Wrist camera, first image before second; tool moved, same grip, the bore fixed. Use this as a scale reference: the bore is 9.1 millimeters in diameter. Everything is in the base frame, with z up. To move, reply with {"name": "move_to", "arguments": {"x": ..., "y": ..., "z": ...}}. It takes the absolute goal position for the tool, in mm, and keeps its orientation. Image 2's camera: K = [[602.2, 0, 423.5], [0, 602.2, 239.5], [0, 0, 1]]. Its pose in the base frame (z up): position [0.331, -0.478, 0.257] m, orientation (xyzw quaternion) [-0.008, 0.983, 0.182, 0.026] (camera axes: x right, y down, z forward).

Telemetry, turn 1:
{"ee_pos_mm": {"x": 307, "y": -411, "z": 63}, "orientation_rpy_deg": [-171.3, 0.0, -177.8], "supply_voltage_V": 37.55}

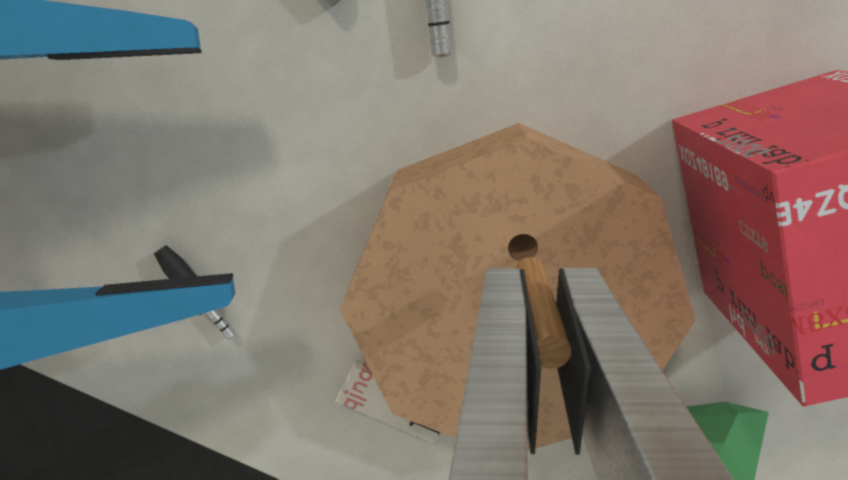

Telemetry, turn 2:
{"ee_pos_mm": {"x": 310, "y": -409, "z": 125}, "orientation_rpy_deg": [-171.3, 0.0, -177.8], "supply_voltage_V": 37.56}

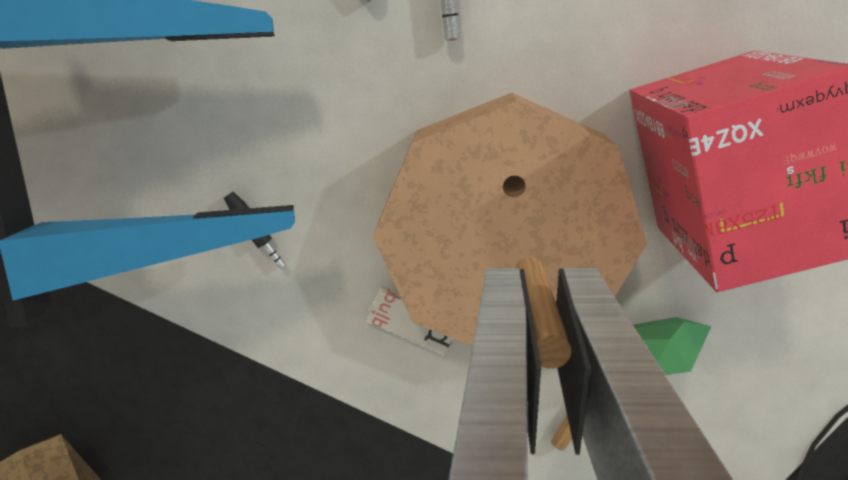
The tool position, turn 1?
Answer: {"x": 307, "y": -411, "z": 63}
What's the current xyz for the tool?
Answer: {"x": 310, "y": -409, "z": 125}
